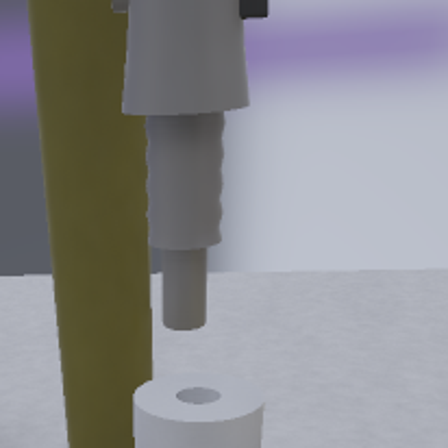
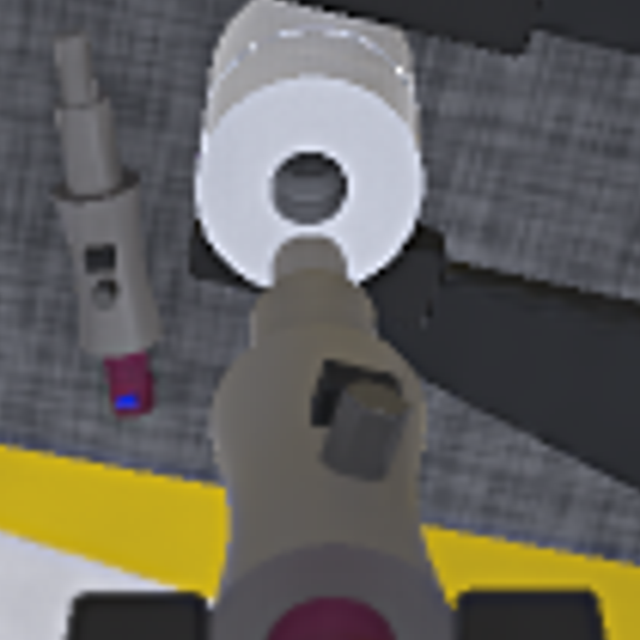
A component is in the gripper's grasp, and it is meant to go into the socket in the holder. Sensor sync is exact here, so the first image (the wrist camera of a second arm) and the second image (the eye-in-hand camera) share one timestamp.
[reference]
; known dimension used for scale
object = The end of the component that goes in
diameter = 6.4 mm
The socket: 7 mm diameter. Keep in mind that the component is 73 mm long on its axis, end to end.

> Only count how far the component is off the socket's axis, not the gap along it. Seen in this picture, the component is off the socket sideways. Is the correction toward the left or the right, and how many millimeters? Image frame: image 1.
Toward the right, 2.3 mm

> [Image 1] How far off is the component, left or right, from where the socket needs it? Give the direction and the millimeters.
2.3 mm left

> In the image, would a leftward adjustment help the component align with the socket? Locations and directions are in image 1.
No

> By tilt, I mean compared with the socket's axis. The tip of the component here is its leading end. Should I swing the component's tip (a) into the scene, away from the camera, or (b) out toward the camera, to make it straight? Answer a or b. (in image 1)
b
